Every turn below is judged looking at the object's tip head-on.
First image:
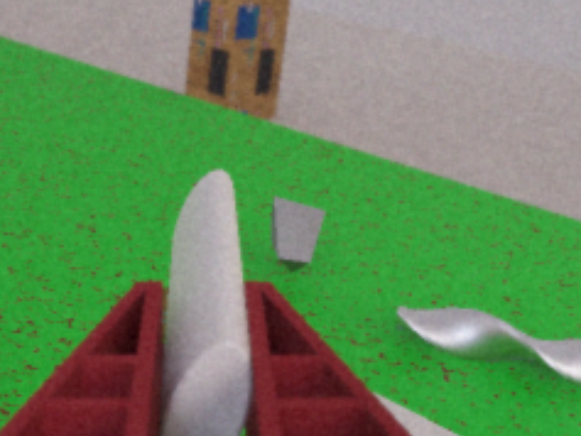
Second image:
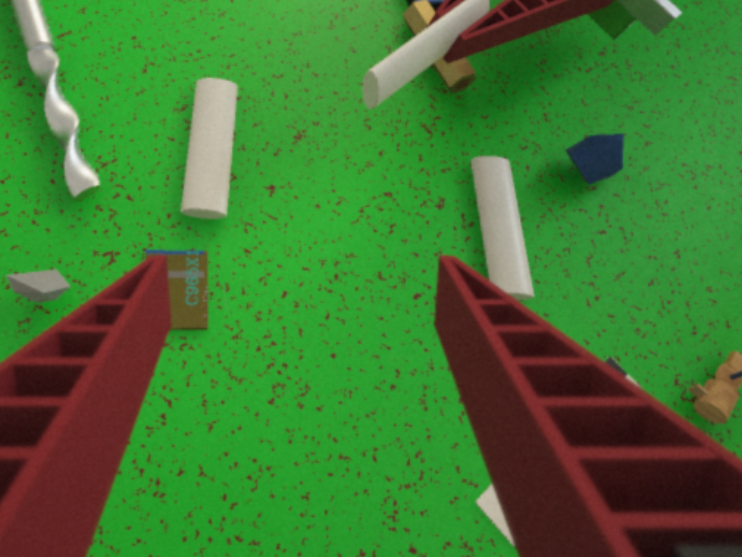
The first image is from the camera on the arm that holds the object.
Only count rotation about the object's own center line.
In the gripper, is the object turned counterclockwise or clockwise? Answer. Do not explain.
Counterclockwise
